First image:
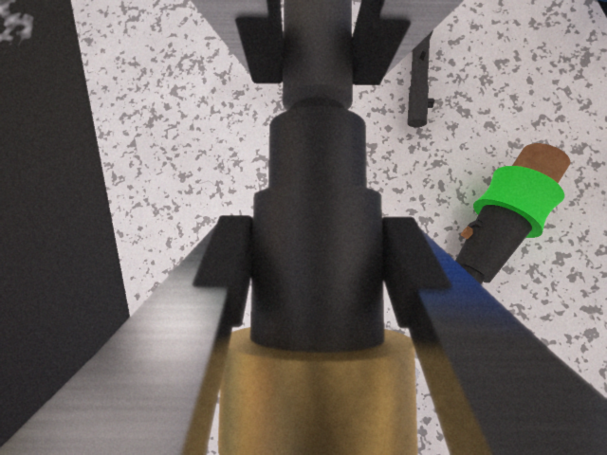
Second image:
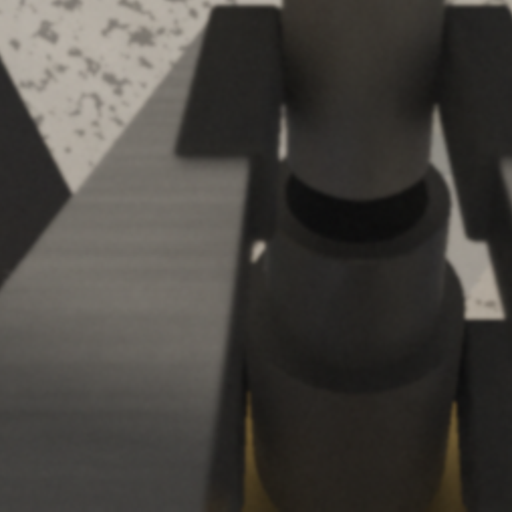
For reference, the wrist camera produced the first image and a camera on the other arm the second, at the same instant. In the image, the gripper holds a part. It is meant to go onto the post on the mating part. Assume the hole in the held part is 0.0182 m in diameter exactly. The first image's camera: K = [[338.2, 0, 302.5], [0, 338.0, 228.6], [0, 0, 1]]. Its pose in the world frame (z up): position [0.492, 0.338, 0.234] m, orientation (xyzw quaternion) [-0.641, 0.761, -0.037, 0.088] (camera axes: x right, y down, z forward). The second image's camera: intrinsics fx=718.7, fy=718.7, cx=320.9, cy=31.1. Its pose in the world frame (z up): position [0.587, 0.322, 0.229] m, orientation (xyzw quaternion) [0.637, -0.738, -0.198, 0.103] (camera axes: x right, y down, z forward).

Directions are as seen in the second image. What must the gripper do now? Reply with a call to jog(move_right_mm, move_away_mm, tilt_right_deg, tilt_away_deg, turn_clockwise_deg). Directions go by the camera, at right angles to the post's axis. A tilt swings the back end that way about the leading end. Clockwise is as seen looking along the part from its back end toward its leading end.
jog(0.0, 0.0, 0, 0, 0)
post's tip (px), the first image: (317, 110)
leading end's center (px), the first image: (317, 127)
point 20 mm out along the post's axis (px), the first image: (317, 188)
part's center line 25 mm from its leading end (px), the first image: (317, 227)
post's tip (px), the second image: (357, 162)
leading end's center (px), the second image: (356, 190)
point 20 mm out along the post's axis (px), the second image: (353, 279)
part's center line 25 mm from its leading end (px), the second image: (352, 327)
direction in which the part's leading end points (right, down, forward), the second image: [0.00, -0.88, -0.47]
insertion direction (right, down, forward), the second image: [0.00, -0.88, -0.47]
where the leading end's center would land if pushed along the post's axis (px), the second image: (357, 162)
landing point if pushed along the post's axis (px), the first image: (317, 110)
